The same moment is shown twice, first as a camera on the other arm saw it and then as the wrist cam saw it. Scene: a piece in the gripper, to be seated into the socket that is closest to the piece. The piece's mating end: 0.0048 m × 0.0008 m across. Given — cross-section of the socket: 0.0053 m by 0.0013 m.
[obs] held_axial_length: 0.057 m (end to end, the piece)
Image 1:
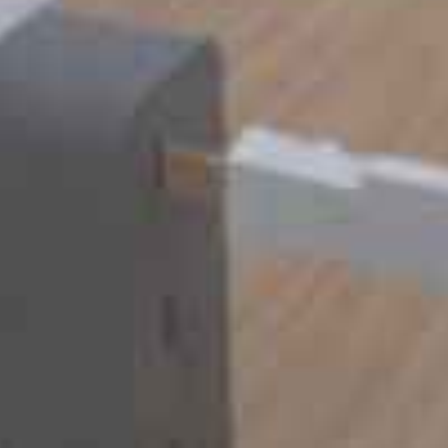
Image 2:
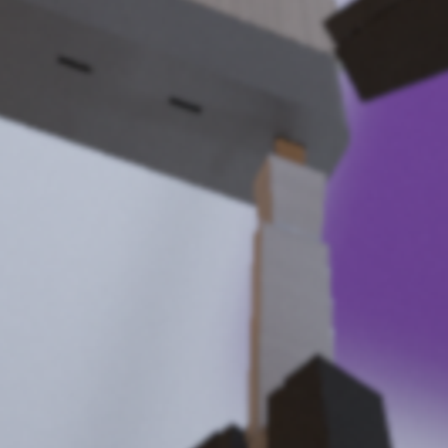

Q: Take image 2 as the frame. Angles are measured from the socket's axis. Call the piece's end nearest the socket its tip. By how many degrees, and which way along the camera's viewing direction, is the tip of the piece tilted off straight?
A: 3° toward the camera

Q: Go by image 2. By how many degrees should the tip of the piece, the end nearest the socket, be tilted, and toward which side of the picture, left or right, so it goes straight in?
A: 3° to the left

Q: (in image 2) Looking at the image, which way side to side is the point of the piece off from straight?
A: Right
